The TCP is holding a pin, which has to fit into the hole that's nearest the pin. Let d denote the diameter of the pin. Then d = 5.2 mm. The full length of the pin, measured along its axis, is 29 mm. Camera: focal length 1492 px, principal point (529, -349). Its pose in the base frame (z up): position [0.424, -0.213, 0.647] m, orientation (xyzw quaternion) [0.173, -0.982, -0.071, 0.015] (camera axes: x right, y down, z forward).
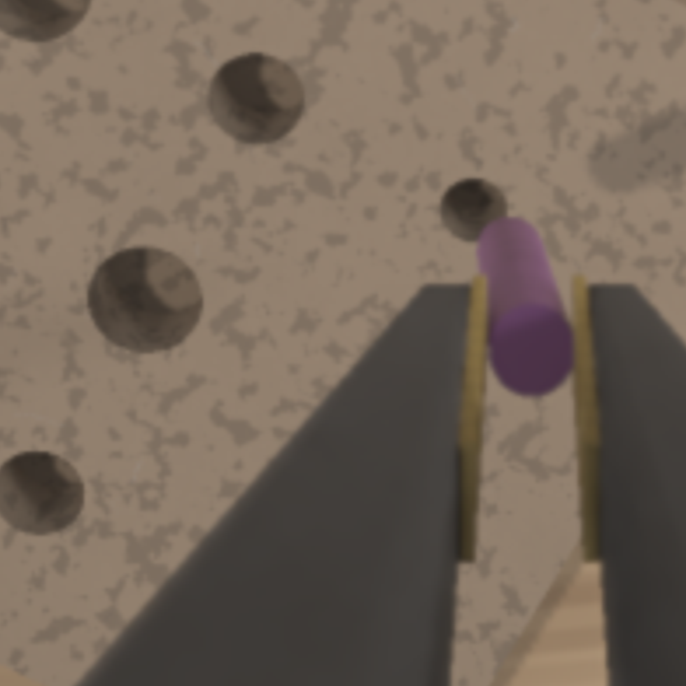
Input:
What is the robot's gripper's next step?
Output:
Swing the pin's tail end 2° to the left and 19° away from the viewer, pivoting on its tip. Move the pin 3.1 mm to the left and 5.6 mm away from the viewer. Then guide it straight in.
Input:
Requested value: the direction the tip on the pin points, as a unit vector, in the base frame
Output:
[-0.06, 0.33, -0.94]
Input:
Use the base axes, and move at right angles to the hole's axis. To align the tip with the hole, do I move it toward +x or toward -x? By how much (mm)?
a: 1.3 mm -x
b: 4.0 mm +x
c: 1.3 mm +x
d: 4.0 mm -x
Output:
c
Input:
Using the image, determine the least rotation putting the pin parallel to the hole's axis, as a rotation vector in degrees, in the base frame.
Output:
[-19, -4, 0]
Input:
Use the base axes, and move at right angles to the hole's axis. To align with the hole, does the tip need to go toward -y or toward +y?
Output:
+y
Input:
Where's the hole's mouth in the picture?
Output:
(473, 209)
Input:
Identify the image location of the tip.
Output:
(509, 251)
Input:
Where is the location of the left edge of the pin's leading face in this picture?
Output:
(476, 250)
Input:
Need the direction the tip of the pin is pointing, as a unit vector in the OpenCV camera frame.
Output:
[-0.06, 0.19, 0.98]
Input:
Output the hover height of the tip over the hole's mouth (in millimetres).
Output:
16.1 mm
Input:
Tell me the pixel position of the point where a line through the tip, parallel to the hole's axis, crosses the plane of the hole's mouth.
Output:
(511, 152)
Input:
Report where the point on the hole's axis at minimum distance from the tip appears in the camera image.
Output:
(467, 316)
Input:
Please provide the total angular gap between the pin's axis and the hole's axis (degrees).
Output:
20°
